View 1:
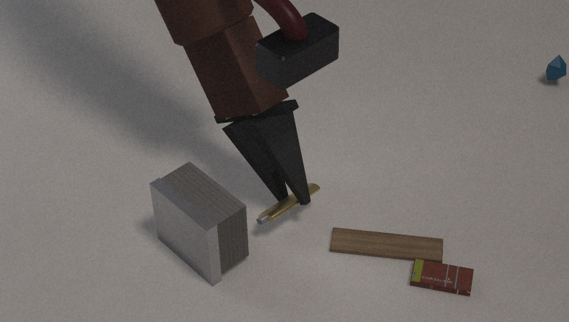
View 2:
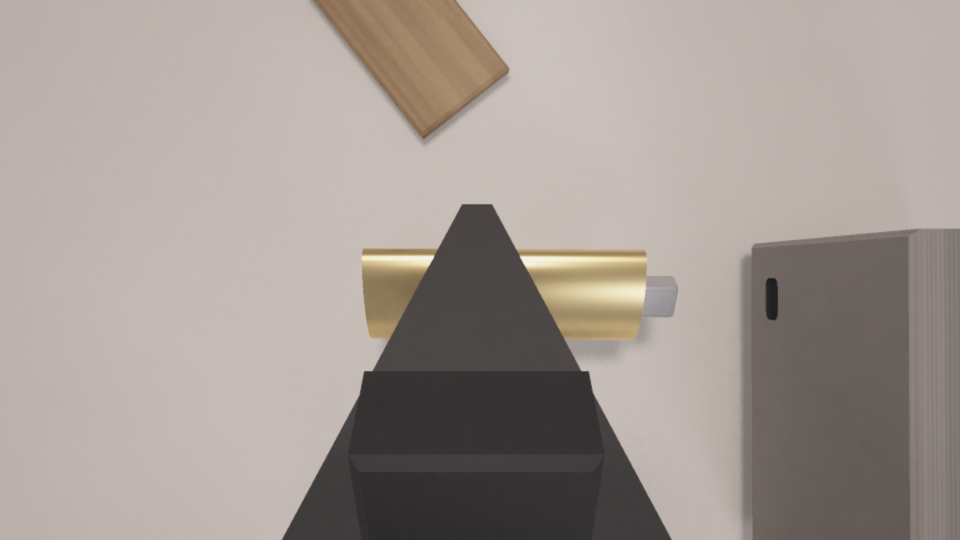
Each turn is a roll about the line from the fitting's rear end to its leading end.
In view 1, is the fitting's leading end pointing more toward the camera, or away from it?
toward
